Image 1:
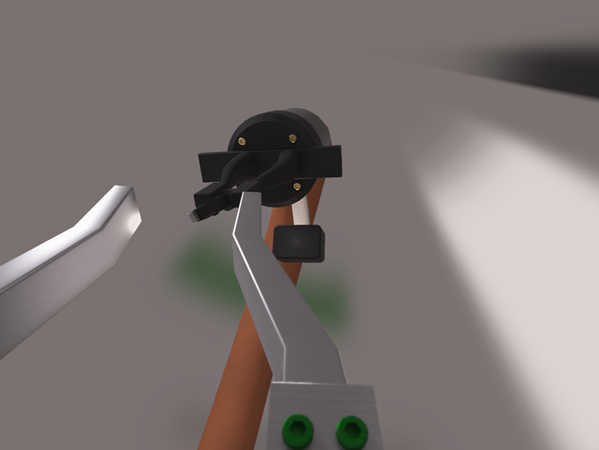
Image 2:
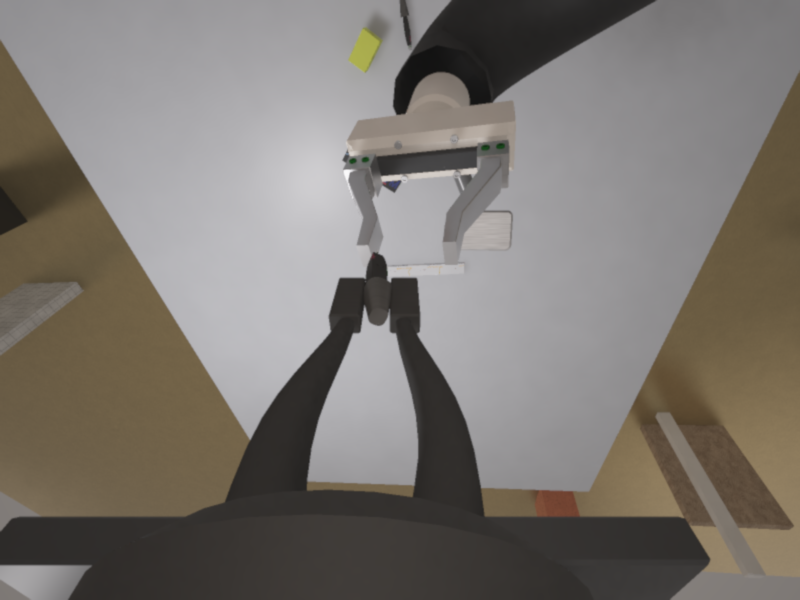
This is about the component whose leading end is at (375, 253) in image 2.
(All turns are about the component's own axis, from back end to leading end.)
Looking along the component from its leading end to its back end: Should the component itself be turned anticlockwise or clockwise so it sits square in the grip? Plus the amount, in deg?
25 degrees clockwise

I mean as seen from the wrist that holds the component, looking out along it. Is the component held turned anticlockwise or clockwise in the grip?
clockwise

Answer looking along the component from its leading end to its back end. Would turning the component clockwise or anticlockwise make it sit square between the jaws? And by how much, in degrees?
25 degrees clockwise

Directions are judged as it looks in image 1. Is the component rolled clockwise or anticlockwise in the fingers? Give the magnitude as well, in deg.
25 degrees anticlockwise
